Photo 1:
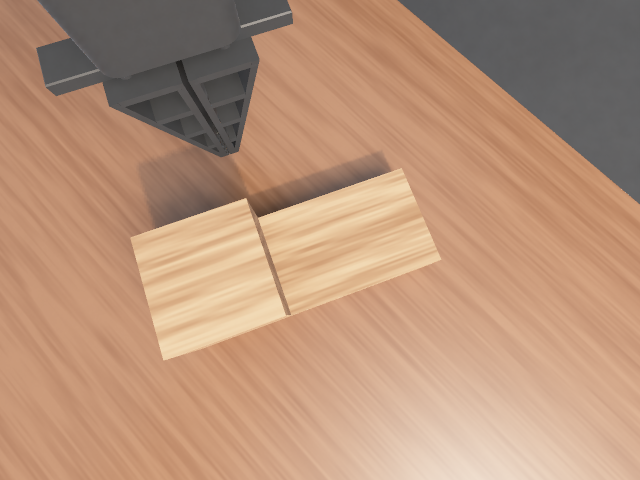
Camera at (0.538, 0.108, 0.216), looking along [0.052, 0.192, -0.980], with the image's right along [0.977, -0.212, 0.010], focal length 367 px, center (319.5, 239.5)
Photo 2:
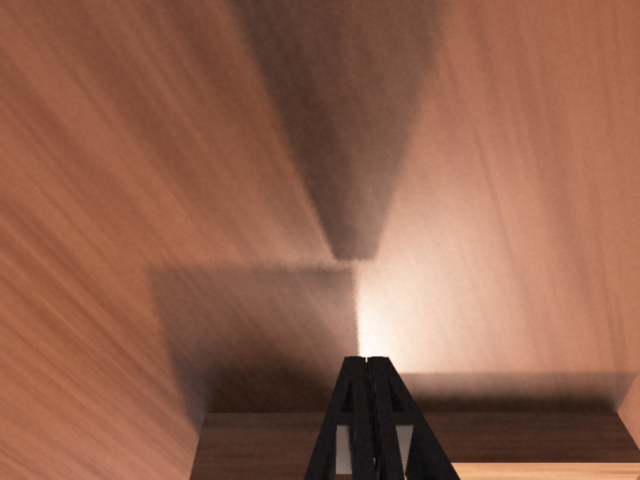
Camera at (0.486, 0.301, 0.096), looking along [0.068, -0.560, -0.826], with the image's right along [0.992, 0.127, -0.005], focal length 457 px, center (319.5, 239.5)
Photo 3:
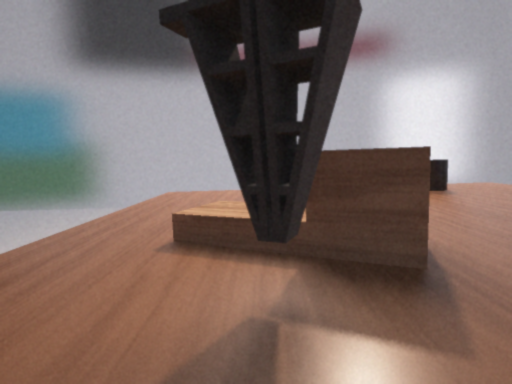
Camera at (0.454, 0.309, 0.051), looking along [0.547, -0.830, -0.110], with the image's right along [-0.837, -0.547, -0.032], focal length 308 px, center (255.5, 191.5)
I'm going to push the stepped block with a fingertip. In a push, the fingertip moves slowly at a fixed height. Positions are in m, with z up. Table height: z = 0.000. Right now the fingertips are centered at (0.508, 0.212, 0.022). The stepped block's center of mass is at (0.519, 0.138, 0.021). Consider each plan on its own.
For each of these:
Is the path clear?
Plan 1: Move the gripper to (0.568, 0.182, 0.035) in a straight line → Yes
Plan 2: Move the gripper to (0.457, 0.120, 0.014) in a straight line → No
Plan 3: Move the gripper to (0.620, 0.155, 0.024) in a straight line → Yes
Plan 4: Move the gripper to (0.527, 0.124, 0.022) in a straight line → No
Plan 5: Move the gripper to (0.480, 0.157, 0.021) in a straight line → No
